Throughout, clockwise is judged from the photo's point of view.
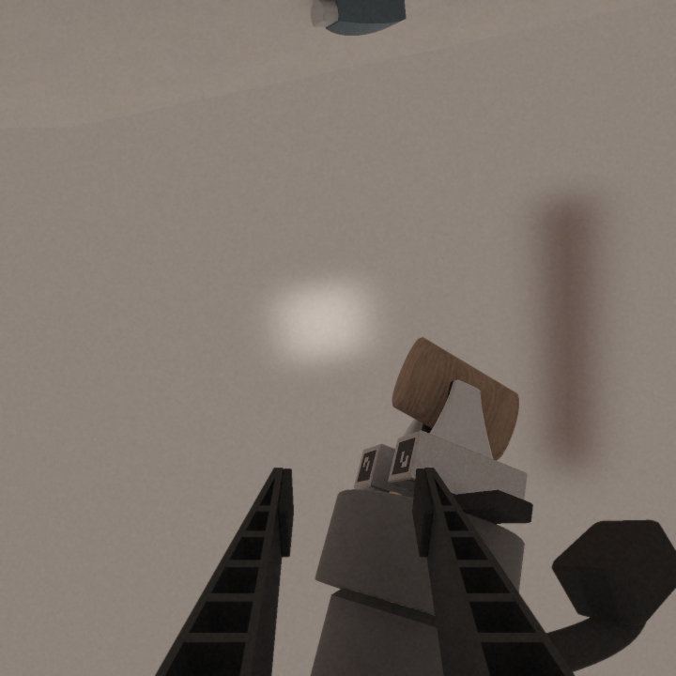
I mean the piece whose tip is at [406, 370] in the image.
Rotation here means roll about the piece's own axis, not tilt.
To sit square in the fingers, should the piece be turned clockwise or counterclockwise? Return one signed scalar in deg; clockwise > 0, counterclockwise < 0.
-7

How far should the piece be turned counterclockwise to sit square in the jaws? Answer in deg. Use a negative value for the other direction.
7
